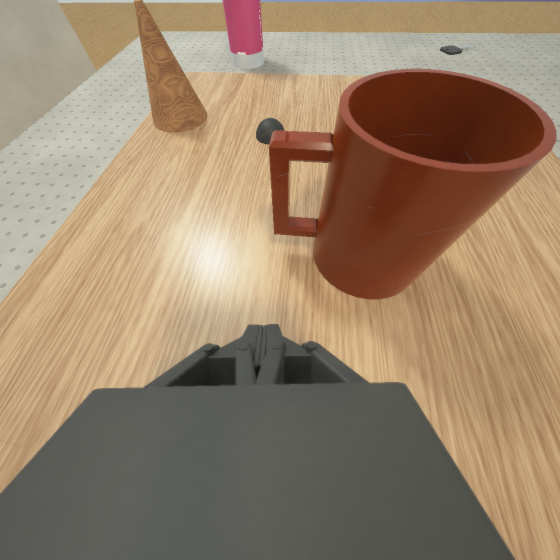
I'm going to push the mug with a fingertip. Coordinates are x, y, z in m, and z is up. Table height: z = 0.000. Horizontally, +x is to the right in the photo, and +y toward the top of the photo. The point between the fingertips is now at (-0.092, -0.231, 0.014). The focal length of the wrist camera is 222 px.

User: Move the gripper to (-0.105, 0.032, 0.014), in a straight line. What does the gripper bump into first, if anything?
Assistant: The mug

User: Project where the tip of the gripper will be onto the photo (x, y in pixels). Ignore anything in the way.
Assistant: (260, 102)

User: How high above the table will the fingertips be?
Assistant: 0.014 m

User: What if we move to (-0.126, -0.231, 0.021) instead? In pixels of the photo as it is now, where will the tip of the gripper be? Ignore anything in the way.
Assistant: (197, 334)
